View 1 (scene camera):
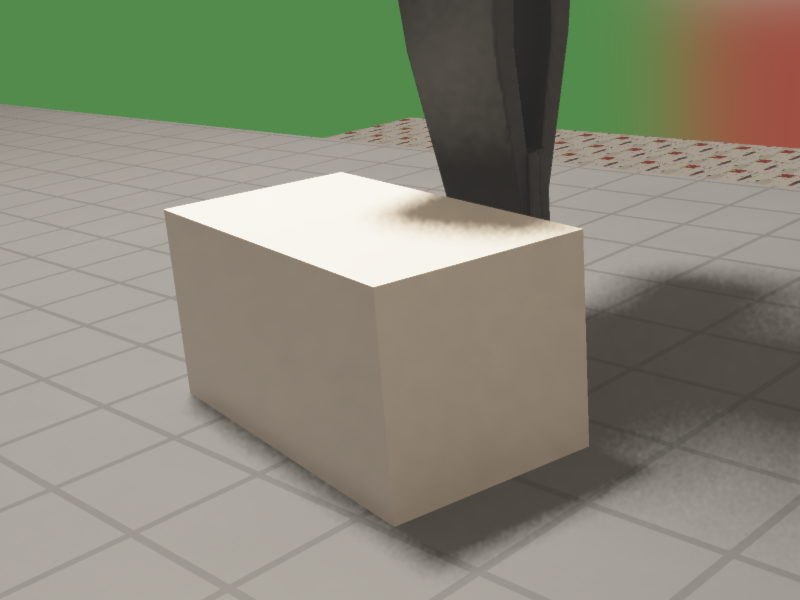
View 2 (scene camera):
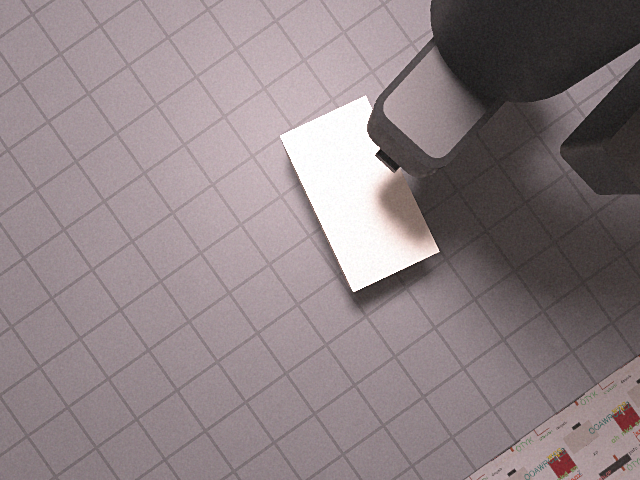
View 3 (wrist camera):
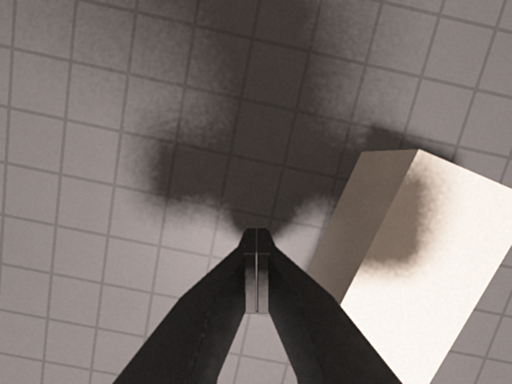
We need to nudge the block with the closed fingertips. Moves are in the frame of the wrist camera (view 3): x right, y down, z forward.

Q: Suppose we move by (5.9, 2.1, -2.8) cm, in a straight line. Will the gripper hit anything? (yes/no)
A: yes

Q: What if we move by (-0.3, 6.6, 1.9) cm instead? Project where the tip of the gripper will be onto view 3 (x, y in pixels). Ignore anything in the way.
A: (251, 347)
